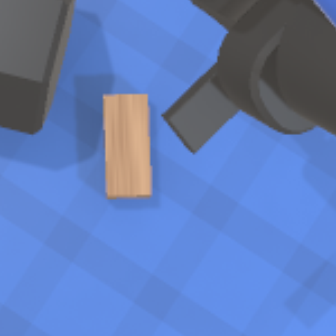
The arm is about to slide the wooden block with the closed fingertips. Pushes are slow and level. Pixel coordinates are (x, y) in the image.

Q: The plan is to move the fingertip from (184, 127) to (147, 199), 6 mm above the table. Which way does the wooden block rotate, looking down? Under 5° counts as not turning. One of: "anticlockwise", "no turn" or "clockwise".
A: clockwise
